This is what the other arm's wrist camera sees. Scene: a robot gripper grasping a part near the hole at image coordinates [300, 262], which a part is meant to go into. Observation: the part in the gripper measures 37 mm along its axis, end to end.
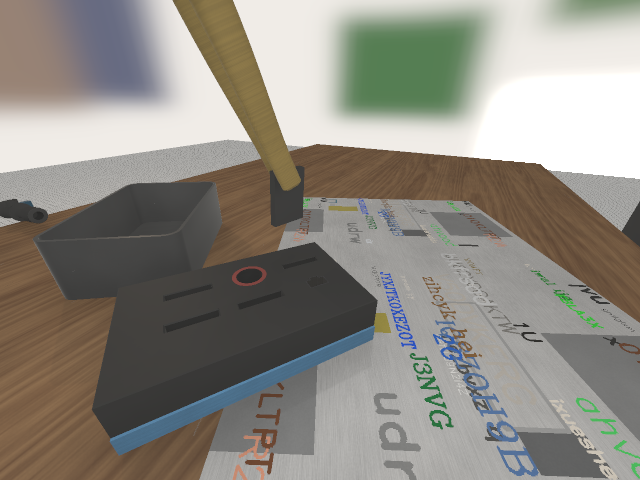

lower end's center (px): [287, 221]
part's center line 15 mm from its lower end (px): [287, 201]
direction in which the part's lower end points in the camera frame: [-0.07, 0.88, 0.48]
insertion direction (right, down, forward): [-0.02, 0.89, 0.46]
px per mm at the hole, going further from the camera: 0.8
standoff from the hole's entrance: 25 mm
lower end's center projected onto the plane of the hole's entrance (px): [288, 251]
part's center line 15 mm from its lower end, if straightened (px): [286, 201]
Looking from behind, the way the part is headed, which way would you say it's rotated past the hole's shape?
Counterclockwise.
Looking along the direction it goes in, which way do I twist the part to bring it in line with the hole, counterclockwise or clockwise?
Twist it 19° clockwise.
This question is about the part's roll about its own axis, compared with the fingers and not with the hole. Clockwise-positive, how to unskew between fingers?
+19°
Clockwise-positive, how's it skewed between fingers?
-19°
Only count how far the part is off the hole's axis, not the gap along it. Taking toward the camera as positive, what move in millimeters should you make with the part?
16 mm
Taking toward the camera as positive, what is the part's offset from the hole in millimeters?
-16 mm
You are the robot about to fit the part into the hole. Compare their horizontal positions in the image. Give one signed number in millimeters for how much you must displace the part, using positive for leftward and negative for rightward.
-8 mm
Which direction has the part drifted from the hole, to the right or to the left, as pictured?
It has drifted to the left.
